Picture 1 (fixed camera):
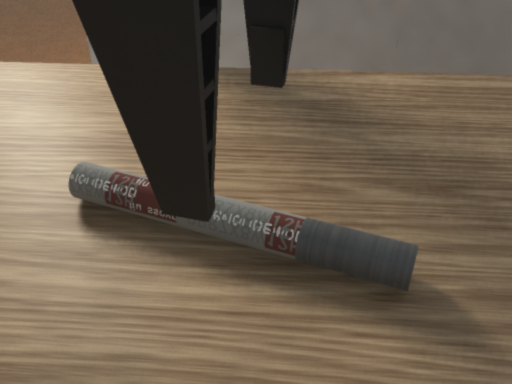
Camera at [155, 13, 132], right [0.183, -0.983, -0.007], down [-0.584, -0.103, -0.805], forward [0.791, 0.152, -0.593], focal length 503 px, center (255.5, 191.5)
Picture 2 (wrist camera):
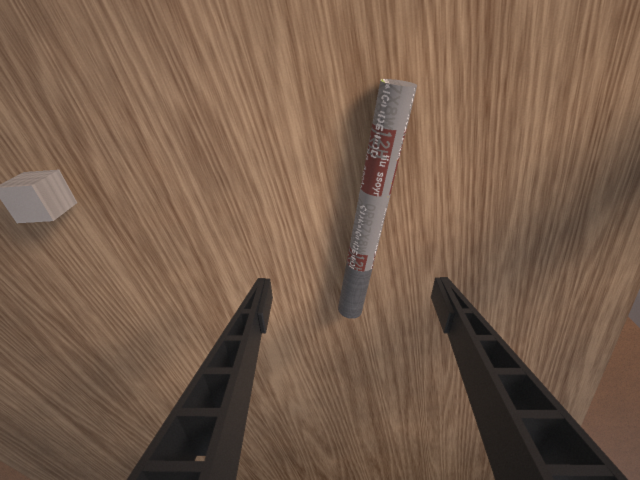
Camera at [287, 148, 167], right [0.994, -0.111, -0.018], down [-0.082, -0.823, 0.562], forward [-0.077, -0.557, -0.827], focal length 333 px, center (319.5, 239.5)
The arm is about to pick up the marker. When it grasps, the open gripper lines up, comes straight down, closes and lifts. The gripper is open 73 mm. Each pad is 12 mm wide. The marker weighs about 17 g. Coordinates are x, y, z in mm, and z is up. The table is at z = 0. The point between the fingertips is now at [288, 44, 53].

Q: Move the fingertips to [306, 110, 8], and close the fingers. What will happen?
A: It's held firmly, and lifts cleanly.

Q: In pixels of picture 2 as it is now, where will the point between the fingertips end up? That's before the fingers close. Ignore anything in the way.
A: [377, 109]

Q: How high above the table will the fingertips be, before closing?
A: 8 mm

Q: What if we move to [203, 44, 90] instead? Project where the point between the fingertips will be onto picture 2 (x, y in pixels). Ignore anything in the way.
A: [137, 367]

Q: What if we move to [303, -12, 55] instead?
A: [385, 365]

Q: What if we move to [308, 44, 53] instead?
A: [396, 284]

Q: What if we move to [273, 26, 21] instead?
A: [325, 273]
